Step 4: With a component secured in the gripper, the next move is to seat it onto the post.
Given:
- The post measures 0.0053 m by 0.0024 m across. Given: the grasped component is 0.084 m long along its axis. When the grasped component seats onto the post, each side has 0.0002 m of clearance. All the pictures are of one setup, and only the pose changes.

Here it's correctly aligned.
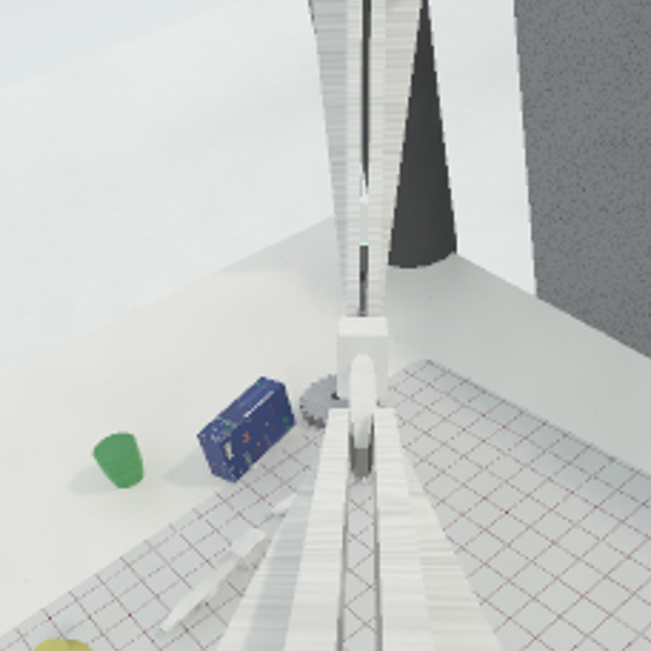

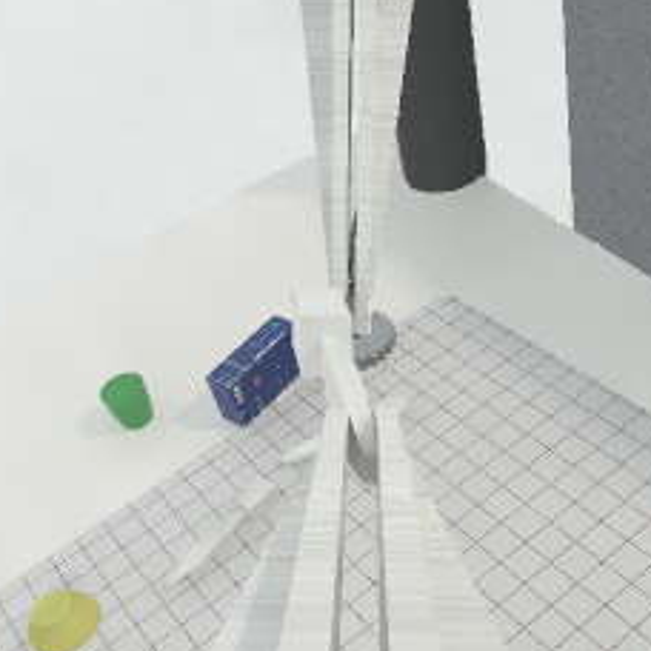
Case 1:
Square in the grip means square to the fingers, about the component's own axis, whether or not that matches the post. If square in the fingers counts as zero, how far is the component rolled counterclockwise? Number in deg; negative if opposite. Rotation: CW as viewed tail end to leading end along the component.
0.1

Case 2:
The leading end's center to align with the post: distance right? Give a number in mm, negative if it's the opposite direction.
7.5
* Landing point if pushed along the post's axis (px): [316, 316]
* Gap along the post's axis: 1.3 mm

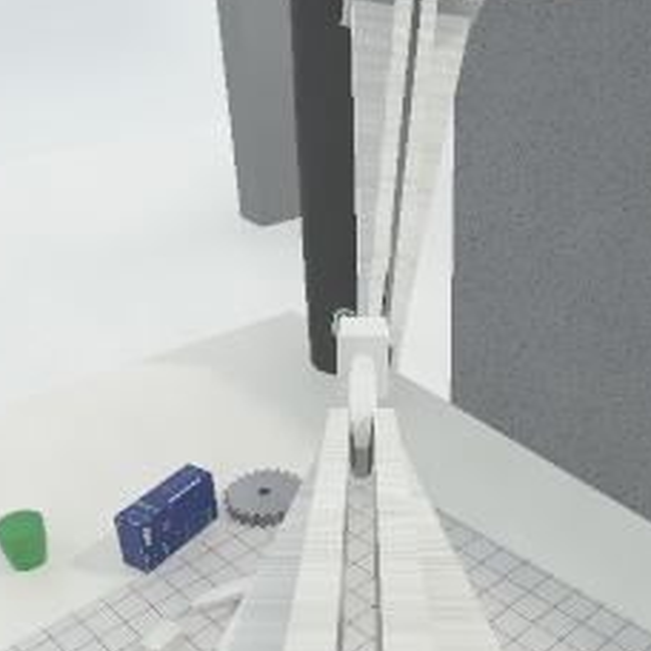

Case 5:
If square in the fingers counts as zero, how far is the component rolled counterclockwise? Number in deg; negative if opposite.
0.0

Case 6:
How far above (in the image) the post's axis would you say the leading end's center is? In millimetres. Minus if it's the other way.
3.4

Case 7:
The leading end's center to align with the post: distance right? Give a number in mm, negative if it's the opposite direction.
7.0
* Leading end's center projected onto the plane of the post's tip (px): [360, 343]

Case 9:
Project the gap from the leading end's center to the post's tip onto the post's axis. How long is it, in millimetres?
Hard to tell from nearly end-on: probably 0 to 14 mm. A look from the side would settle it.

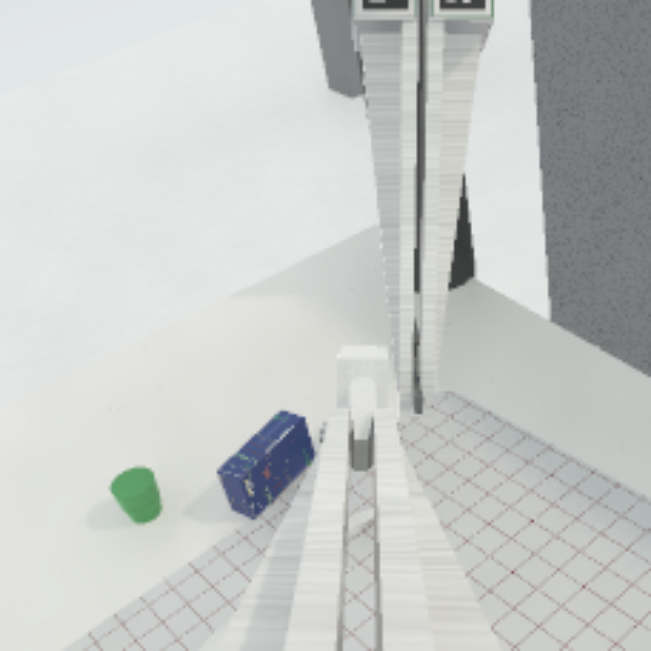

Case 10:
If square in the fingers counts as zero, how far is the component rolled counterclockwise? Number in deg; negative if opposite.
0.0

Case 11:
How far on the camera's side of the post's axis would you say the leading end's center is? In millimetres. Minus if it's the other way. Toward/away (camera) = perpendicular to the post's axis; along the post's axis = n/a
13.1

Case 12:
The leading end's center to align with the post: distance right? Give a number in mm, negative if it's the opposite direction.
13.4
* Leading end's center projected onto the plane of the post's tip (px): [363, 362]

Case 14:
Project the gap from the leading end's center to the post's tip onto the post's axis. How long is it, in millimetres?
Hard to tell at this size: probably 0 to 20 mm. A closer look would settle it.

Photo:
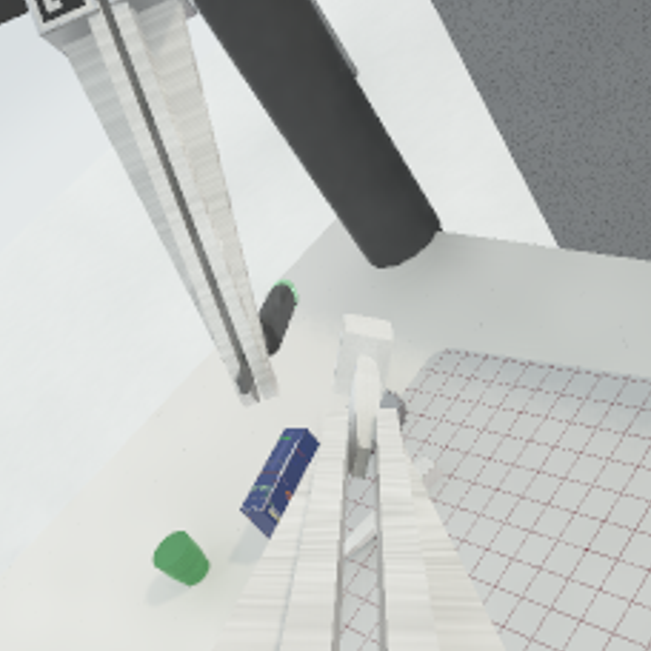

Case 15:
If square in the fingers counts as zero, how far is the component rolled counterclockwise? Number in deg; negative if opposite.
-10.4

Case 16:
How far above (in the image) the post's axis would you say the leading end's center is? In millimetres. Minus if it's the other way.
10.5

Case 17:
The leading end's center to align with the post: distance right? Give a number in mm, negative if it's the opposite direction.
-30.5
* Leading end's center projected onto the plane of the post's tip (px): [363, 344]
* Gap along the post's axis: 0.7 mm

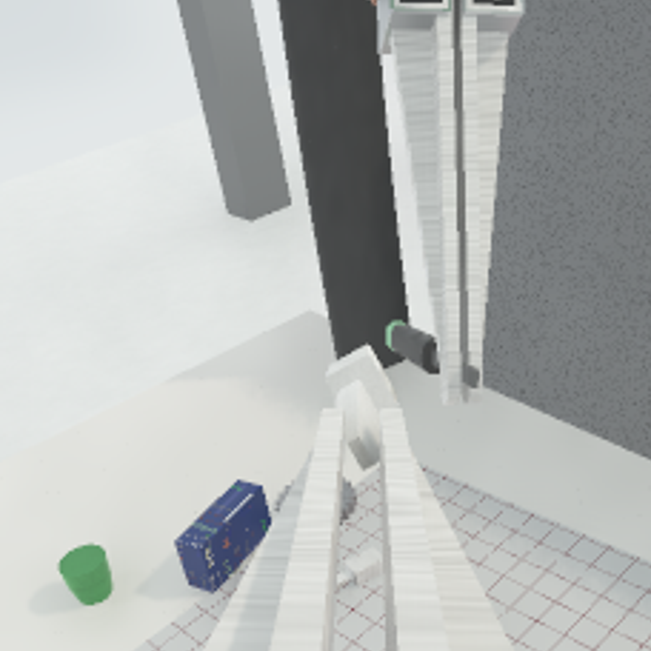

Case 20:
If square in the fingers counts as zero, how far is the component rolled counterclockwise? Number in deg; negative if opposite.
29.6

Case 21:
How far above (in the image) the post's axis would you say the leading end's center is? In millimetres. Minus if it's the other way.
1.2

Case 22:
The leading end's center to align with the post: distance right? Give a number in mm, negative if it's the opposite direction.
30.6
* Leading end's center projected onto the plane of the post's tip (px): [358, 375]

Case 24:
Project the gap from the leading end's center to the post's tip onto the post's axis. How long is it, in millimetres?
Hard to tell at this size: probably 0 to 16 mm. A closer look would settle it.

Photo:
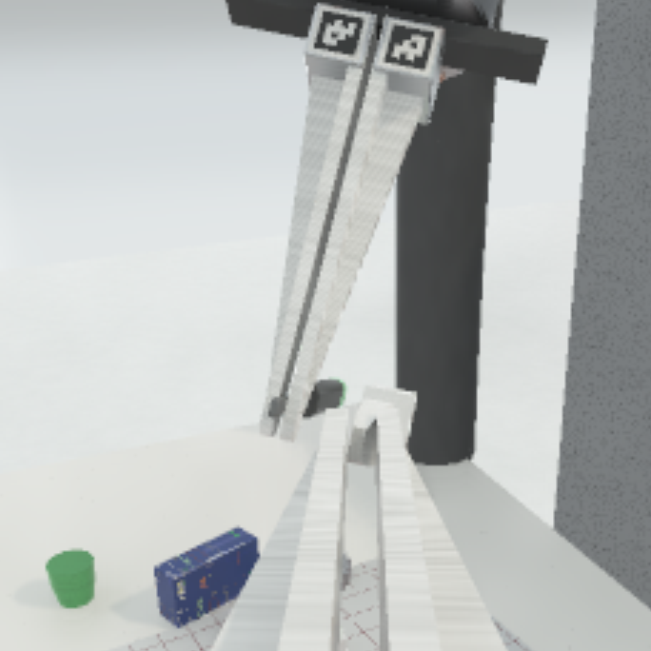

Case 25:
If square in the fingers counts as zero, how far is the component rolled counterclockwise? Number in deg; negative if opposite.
-11.5

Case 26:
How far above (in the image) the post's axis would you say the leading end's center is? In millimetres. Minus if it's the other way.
-1.9

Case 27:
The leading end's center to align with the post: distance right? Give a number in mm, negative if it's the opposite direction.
-30.1
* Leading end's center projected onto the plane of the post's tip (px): [390, 415]

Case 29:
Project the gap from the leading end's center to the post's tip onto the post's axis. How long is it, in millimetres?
Hard to tell from nearly end-on: probably 0 to 12 mm. A look from the side would settle it.

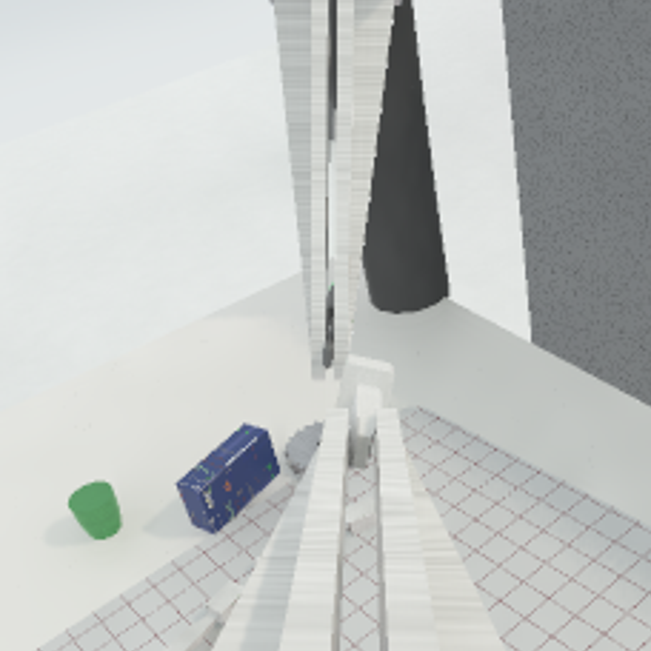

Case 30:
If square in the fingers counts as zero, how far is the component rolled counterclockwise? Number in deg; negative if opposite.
-11.8

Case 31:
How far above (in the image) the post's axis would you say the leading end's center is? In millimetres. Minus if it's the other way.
-6.7

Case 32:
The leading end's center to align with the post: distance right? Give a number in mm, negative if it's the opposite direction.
-9.1
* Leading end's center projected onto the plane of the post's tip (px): [363, 383]

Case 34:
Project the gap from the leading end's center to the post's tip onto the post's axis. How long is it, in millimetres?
Hard to tell from nearly end-on: probably 0 to 11 mm. A look from the side would settle it.
